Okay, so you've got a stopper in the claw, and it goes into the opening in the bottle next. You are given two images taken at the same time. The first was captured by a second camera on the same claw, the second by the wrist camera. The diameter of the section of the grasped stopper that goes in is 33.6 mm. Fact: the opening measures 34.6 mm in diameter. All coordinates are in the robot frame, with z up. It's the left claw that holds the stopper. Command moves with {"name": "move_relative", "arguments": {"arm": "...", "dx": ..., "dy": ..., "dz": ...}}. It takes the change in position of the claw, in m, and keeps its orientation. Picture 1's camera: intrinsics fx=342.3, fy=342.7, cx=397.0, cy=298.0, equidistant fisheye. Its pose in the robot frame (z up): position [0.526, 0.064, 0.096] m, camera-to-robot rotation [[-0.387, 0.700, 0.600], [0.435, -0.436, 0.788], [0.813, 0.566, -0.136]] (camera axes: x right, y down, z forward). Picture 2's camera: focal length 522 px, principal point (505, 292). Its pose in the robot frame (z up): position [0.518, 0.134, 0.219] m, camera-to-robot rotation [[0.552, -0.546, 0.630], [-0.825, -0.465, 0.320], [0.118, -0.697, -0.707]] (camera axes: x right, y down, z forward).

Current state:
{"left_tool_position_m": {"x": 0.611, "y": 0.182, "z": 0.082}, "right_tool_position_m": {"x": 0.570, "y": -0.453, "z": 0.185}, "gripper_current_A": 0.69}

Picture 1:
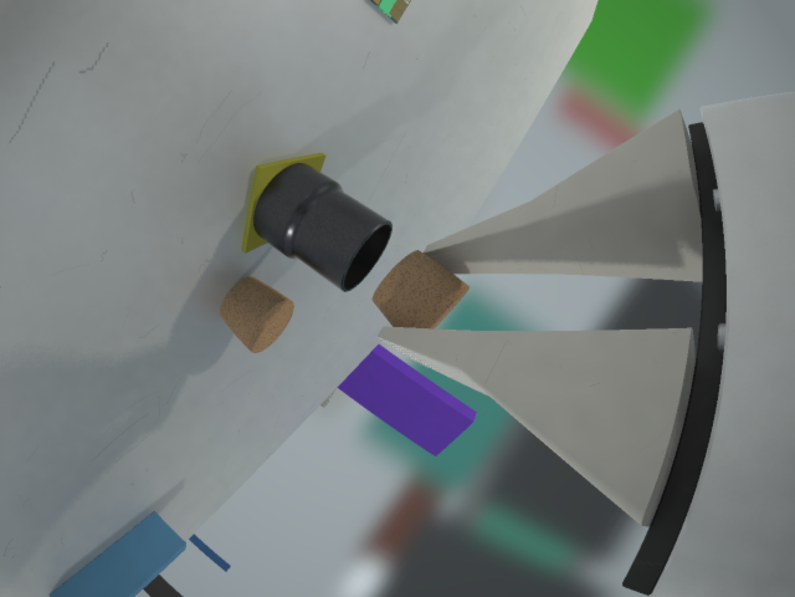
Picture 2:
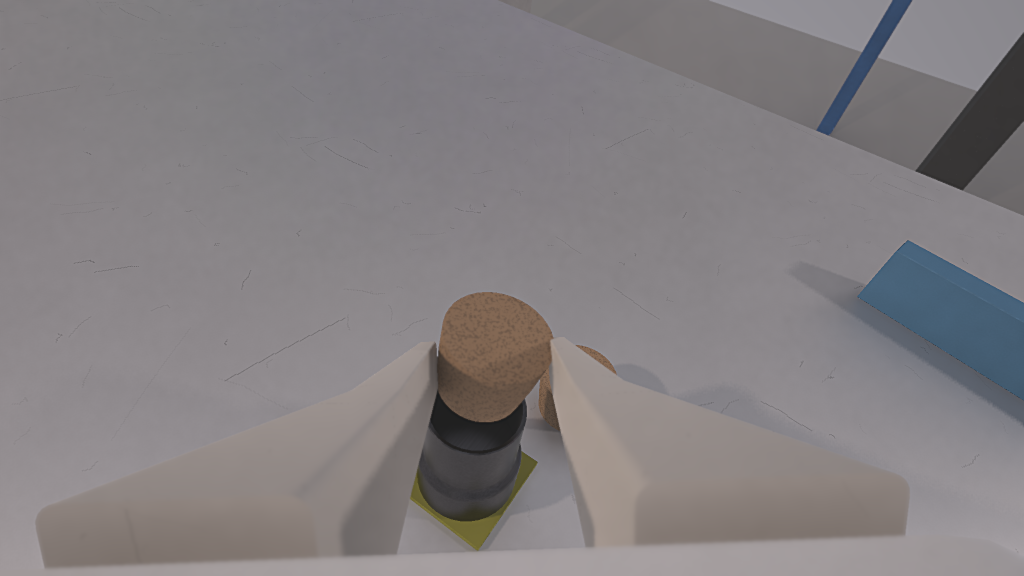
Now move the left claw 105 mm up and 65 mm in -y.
{"name": "move_relative", "arguments": {"arm": "left", "dx": 0.000, "dy": -0.065, "dz": 0.105}}
